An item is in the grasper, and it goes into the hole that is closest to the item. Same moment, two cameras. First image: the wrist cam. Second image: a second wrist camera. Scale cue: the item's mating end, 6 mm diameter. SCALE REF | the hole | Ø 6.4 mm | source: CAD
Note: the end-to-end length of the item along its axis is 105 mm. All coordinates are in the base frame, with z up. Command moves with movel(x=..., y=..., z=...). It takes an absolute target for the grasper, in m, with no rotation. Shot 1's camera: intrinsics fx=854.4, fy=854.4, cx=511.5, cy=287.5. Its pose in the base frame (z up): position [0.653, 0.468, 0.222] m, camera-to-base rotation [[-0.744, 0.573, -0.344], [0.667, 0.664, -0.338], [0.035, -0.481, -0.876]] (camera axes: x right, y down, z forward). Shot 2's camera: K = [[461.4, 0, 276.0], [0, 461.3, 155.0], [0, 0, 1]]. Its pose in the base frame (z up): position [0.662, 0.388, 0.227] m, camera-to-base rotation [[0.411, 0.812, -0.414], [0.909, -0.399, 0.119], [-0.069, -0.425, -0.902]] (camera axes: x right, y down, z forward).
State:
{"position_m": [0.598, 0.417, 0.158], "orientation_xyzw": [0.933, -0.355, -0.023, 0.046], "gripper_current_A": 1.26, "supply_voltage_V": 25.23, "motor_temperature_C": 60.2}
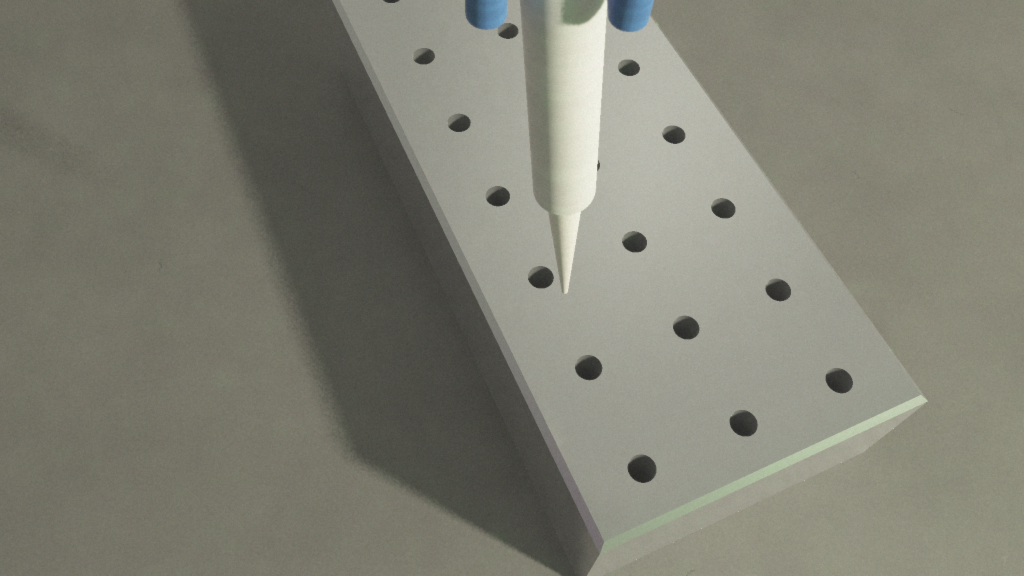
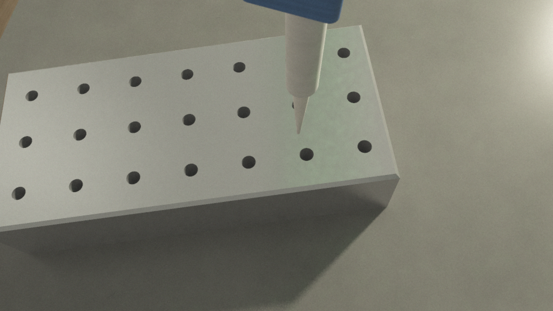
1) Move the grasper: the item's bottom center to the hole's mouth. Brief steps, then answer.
Now at [0.598, 0.417, 0.158]
Move by [-0.006, 0.006, -0.036]
x: 0.598 - 0.006 = 0.592
y: 0.417 + 0.006 = 0.423
z: 0.158 - 0.036 = 0.122
Answer: movel(x=0.592, y=0.423, z=0.122)
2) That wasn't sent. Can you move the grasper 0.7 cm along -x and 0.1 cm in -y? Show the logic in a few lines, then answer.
Now at [0.598, 0.417, 0.158]
Move by [-0.007, -0.001, 0.000]
x: 0.598 - 0.007 = 0.591
y: 0.417 - 0.001 = 0.416
z: 0.158 + 0.000 = 0.158
Answer: movel(x=0.591, y=0.416, z=0.158)
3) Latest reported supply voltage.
25.23 V
